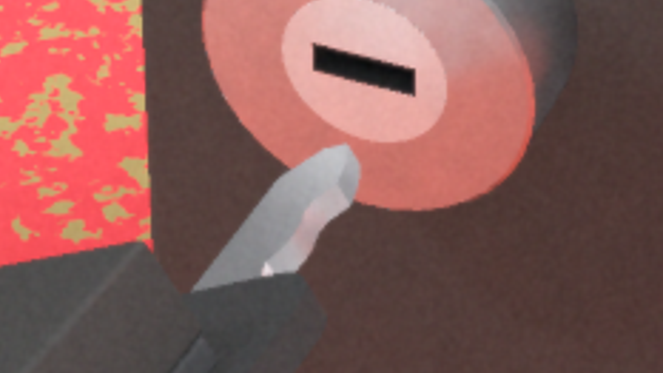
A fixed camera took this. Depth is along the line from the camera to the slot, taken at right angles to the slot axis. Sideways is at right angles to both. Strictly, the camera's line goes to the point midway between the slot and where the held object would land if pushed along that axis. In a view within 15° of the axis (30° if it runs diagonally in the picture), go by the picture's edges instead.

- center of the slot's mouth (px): (364, 69)
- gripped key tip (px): (341, 157)
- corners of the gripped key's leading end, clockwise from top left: (323, 149), (347, 143), (360, 165), (336, 170)
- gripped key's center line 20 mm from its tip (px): (225, 310)
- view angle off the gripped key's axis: 46°
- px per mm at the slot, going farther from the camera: 9.1
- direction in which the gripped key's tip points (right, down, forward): [0.43, -0.56, 0.71]
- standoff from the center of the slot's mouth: 7.3 mm
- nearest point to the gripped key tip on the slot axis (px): (328, 122)
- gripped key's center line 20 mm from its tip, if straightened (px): (238, 314)
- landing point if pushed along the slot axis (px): (377, 103)

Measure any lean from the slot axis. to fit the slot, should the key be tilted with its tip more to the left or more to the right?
left

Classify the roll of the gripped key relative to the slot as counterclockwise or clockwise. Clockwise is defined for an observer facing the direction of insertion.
counterclockwise

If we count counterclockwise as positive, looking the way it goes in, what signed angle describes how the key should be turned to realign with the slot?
-33°

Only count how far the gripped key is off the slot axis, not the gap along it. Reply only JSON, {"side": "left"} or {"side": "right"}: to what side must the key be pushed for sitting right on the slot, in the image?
{"side": "left"}

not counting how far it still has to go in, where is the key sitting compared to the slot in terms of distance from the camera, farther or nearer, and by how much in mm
farther, 2.3 mm

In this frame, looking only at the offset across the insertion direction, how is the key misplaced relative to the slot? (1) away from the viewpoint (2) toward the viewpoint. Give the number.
1
